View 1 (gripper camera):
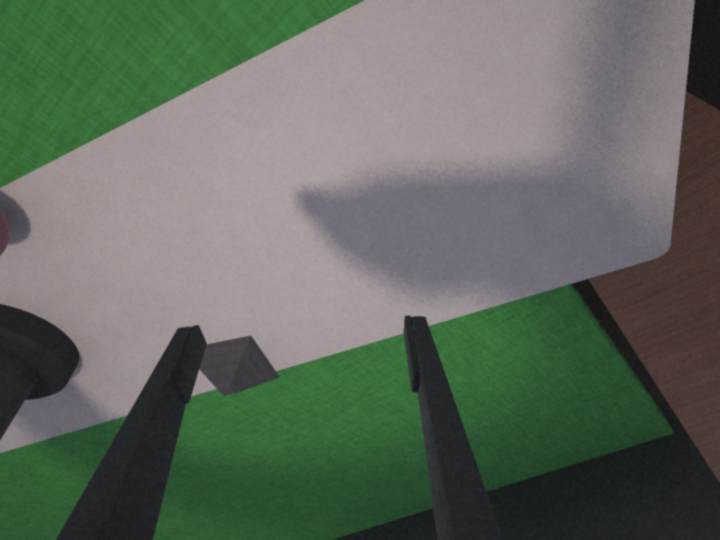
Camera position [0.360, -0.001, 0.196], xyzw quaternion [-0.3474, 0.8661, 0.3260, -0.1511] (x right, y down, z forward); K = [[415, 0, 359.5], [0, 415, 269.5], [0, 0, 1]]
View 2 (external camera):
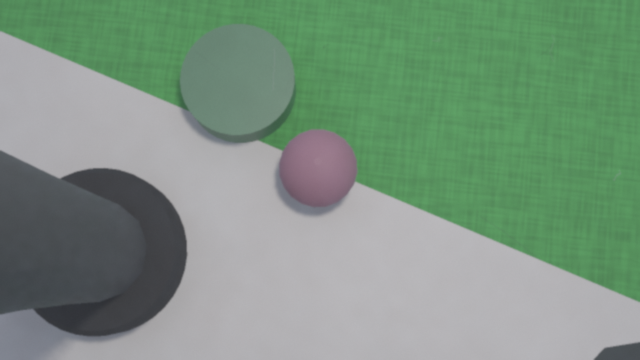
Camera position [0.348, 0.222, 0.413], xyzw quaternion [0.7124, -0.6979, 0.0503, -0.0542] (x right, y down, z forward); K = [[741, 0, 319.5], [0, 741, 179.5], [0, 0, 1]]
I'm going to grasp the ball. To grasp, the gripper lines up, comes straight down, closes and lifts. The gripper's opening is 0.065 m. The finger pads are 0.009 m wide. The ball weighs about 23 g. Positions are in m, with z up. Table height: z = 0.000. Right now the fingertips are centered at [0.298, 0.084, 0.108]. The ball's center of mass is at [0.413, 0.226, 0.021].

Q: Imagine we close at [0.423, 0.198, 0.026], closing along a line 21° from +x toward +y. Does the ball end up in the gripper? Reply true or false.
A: false
